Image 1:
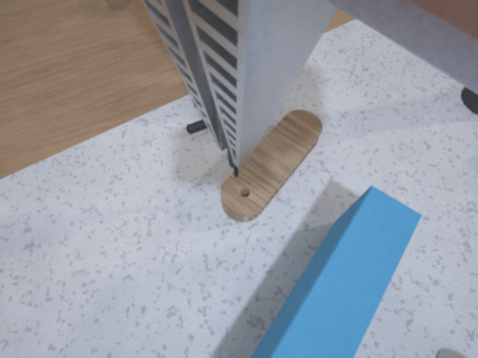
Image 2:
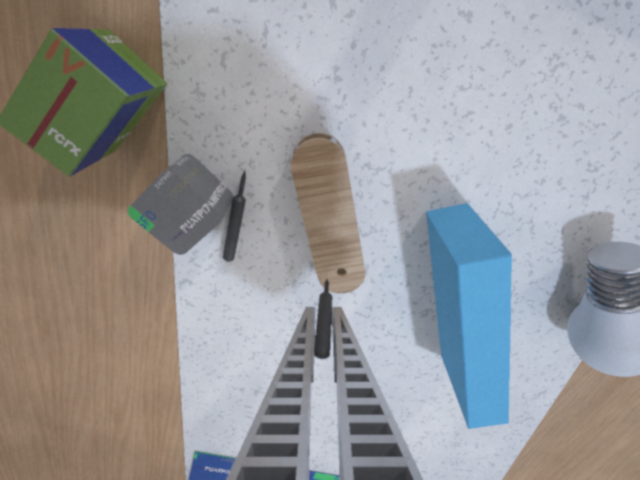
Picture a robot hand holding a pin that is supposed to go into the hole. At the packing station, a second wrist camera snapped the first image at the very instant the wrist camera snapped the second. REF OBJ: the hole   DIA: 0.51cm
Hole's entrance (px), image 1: [244, 192]
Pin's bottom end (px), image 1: [236, 177]
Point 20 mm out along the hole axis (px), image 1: [245, 176]
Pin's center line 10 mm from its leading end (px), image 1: [235, 168]
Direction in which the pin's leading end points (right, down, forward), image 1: [0.02, 0.48, 0.87]
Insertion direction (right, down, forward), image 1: [0.00, 0.44, 0.90]
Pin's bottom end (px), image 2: [327, 278]
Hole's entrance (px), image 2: [341, 272]
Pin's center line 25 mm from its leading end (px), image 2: [324, 310]
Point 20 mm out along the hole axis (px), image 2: [343, 296]
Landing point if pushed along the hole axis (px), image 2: [326, 272]
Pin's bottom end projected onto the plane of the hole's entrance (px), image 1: [236, 182]
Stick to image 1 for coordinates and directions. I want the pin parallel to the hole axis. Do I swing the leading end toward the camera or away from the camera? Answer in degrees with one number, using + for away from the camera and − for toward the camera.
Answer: 3
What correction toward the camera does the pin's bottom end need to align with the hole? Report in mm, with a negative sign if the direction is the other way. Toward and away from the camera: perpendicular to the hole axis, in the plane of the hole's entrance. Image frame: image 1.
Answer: 6.1
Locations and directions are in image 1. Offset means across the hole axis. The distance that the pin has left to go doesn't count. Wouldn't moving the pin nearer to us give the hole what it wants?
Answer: Yes
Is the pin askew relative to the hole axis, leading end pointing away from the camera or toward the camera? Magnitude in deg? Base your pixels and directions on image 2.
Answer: Away, 1°
